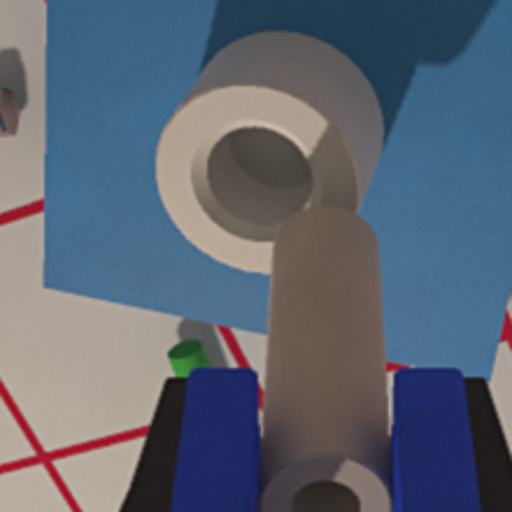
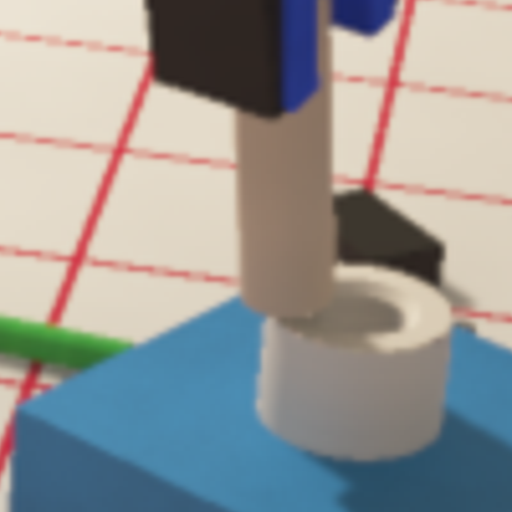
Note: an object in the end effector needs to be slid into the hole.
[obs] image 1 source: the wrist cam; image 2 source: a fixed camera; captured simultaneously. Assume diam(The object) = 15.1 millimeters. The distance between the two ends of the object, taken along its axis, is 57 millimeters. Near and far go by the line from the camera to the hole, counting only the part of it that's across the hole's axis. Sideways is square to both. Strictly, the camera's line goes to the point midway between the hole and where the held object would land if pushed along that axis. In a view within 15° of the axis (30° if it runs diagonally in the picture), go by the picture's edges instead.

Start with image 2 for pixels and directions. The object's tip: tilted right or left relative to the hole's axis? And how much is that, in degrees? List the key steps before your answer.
Tip at (286, 289)
30 mm back along its center line: (283, 132)
If it were straight, that would be at (304, 116)
The difference has a component of 18.8 px left
At about 6.53 px/mm, that's 18.8 / 6.53 = 2.9 mm
Its tail end leans asin(2.9 / 30) = 6° that way, so its tip points right
So: right, 6°

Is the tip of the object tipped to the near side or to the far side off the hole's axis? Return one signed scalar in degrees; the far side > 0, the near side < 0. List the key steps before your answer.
If it were straight, the object would be seen about 63° from end-on
It's seen about 53° from end-on
Its tail end leans 63 - 53 = 10° to the near side, so its tip points to the far side
So: 10

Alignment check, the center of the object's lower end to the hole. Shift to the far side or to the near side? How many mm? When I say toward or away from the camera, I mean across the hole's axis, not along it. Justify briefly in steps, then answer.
Image 2: tip at (286, 289), hole at (360, 306)
Image 1: tip at (325, 253), hole at (256, 182)
Let g be the gap along the axis, d the offset away from image 2's camera, and s the offset to the right in image 2
s ≈ -11.8 mm
In image 2 it looks 1.3 mm out along the axis: 0.89 g + 0.46 d + 0.01 s = 1.3
In image 1 it looks 13.3 mm across the axis (right is positive): -0.59 d - 0.81 s = 13.3
Solving: g = 4.9 mm, d = -6.3 mm
So: far side, 6.3 mm
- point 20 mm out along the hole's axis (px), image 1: (220, 249)
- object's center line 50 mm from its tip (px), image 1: (325, 469)
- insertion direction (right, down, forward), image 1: [0.20, -0.55, 0.81]
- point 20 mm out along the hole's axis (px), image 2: (372, 193)
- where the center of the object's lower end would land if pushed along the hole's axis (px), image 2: (284, 316)
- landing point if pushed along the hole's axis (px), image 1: (332, 237)

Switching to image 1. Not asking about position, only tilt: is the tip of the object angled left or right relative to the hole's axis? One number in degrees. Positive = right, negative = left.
-11

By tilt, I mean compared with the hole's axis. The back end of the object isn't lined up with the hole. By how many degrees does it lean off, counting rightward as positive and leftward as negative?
+11°
